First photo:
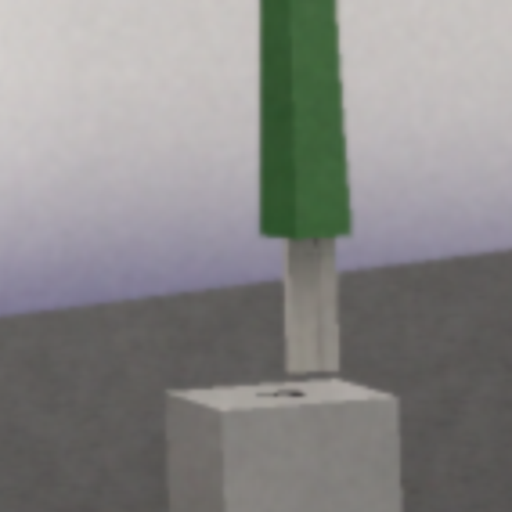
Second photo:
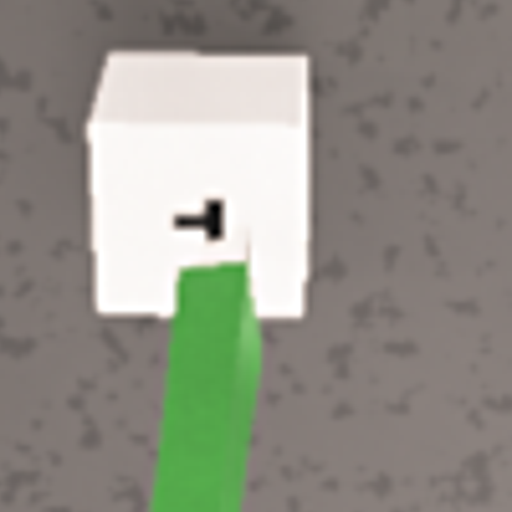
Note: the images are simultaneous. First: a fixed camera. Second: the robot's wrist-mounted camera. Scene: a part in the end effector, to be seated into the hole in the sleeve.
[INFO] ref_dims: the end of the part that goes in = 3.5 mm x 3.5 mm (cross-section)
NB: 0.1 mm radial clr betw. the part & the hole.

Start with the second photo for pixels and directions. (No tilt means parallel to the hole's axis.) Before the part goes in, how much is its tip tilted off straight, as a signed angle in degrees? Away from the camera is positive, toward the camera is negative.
+2°
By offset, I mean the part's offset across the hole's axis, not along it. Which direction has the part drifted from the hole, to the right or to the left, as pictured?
It has drifted to the right.
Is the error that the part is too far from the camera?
Yes
